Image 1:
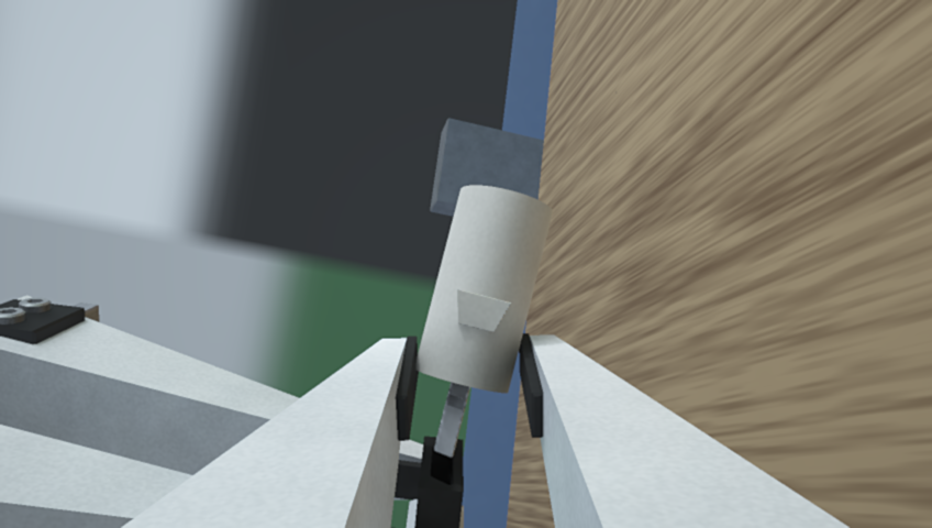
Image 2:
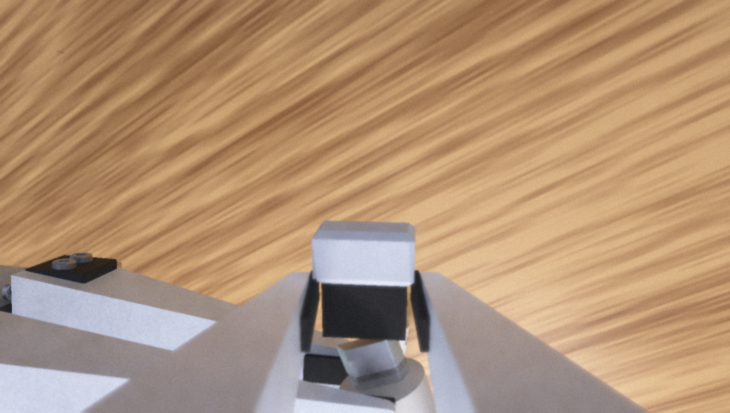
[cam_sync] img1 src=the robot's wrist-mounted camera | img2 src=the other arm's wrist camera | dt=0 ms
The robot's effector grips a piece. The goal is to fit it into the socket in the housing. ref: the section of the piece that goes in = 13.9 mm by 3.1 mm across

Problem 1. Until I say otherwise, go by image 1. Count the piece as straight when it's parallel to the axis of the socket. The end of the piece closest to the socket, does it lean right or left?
It leans left.

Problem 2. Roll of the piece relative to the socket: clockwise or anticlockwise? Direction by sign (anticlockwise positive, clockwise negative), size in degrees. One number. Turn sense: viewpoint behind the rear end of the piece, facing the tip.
-3

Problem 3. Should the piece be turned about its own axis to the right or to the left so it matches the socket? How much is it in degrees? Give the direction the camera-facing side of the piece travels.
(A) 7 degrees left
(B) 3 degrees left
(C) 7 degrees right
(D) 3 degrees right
D

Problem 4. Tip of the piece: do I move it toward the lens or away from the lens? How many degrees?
Away from the lens, 18°

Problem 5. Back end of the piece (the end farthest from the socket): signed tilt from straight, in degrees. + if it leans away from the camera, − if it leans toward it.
18°
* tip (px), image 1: (443, 448)
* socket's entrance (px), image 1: (442, 461)
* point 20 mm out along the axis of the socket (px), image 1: (454, 348)
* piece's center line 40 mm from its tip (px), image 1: (502, 216)
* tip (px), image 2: (364, 341)
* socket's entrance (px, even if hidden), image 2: (365, 331)
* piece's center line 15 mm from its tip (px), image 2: (385, 393)
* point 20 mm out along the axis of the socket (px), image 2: (365, 411)
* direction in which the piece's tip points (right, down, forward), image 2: [-0.31, -0.88, -0.37]
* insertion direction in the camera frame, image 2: [0.00, -0.97, -0.26]
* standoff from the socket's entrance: 3 mm
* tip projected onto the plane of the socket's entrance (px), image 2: (364, 331)
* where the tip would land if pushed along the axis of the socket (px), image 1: (442, 462)

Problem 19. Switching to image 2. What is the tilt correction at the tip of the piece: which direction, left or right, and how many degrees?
Right, 18°

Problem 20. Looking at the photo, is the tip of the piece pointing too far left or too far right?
It's pointing too far left.
